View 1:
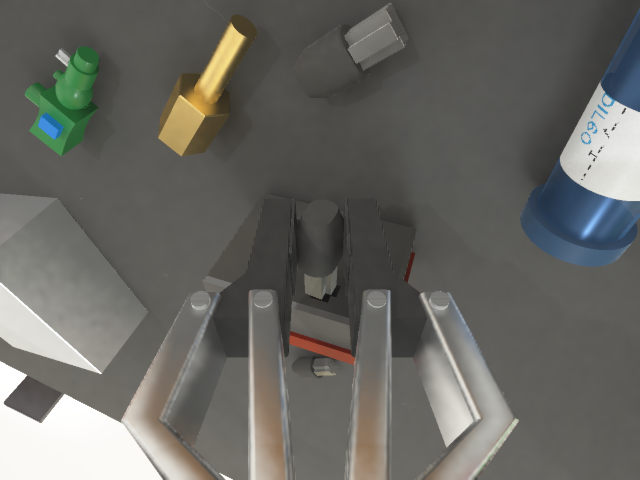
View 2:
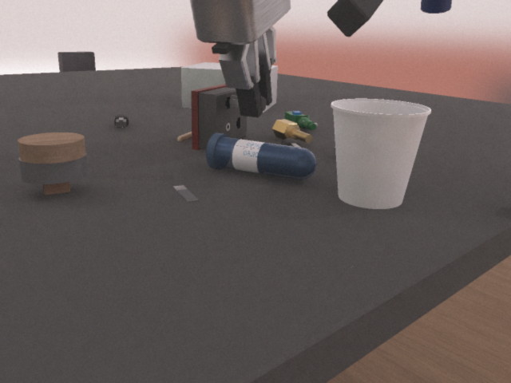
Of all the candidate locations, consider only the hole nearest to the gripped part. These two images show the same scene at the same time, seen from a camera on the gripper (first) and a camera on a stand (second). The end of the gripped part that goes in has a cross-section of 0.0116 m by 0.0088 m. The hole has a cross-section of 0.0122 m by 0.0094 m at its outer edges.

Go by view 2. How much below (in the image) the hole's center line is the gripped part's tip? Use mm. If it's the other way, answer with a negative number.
-2
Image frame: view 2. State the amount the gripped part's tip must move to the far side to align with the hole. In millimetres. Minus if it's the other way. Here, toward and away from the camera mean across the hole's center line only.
0
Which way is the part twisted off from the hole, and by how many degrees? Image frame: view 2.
Clockwise, 6°
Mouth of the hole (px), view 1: (324, 287)
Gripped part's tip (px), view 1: (320, 285)
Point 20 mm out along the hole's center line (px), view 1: (324, 252)
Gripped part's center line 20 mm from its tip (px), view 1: (320, 249)
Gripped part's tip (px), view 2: (231, 101)
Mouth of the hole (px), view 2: (228, 102)
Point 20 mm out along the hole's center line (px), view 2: (245, 104)
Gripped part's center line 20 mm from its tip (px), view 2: (249, 102)
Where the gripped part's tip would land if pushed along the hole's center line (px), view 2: (228, 100)
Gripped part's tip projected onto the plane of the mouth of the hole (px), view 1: (320, 290)
